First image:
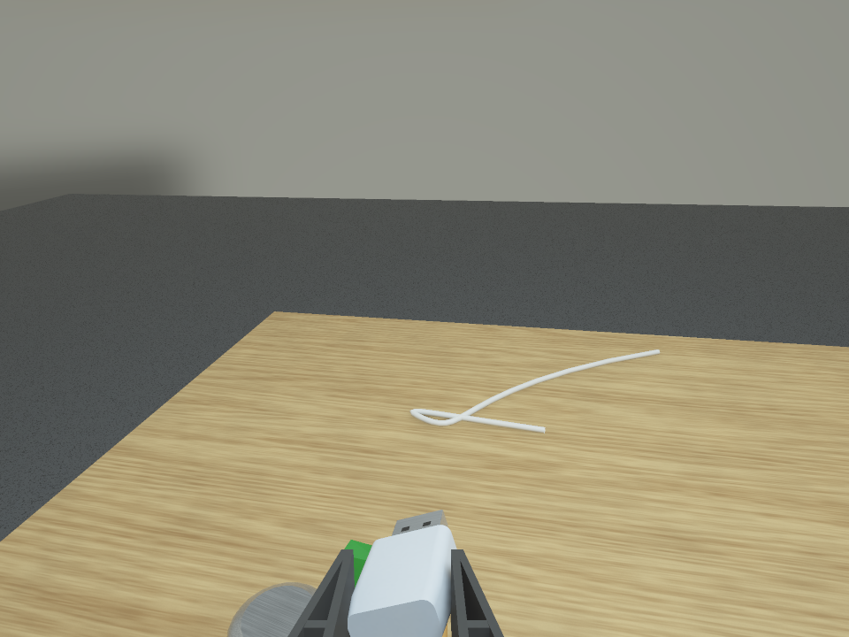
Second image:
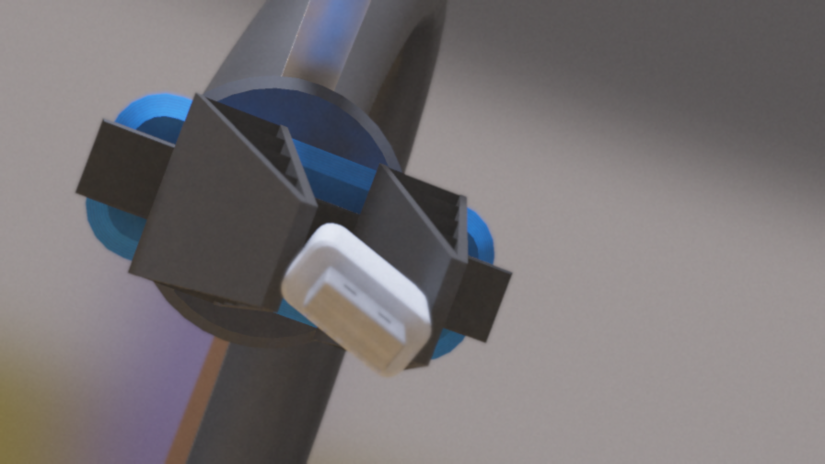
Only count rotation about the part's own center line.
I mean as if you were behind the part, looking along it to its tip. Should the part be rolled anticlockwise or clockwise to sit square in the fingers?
clockwise
